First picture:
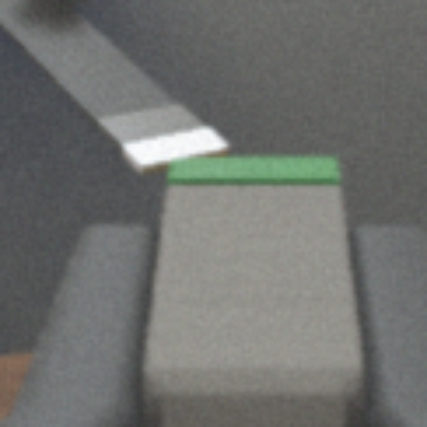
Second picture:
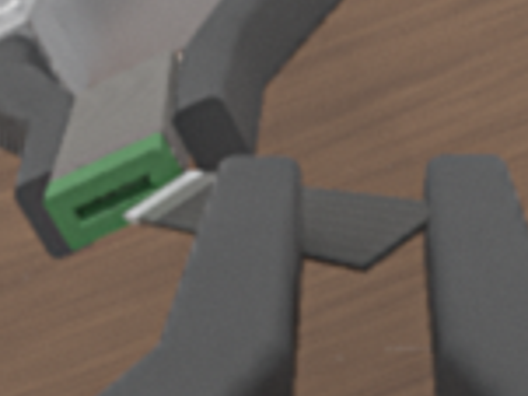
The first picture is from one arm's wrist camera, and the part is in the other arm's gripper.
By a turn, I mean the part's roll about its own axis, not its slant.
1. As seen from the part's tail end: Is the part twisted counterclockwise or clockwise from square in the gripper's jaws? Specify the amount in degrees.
31 degrees counterclockwise
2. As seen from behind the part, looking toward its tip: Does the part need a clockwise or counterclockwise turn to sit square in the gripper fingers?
clockwise
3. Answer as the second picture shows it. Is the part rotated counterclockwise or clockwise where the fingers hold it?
counterclockwise
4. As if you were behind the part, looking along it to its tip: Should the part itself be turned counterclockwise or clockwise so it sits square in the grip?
clockwise
